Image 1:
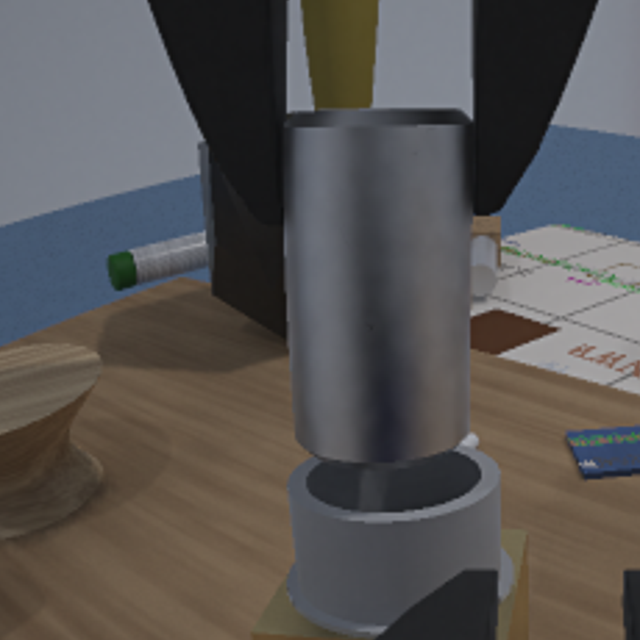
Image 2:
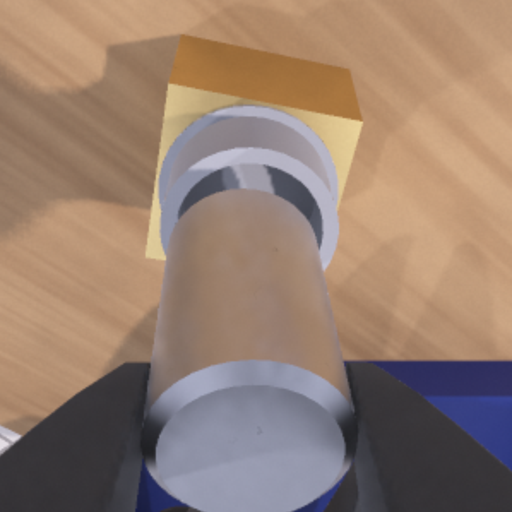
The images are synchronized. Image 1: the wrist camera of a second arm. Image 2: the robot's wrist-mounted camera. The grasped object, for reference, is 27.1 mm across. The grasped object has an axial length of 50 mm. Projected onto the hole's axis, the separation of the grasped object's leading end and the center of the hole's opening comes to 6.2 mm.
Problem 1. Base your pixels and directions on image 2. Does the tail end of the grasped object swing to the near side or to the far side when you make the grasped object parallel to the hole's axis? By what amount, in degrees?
1 degree to the near side
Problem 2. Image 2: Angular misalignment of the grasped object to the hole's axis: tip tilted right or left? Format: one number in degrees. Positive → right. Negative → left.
-1
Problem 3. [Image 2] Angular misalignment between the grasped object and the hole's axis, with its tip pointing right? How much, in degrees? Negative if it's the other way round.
-1
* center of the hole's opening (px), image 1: [393, 475]
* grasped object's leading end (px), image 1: [382, 440]
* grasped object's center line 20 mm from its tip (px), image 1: [379, 314]
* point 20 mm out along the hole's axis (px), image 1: [387, 352]
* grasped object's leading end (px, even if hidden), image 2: [242, 252]
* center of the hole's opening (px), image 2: [249, 232]
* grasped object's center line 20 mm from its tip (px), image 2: [245, 315]
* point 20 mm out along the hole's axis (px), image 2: [251, 288]
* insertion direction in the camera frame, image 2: [-0.04, -0.53, 0.85]
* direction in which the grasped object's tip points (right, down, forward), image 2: [-0.06, -0.54, 0.84]
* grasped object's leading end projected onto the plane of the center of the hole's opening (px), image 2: [242, 236]
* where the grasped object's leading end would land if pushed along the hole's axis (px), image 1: [385, 477]
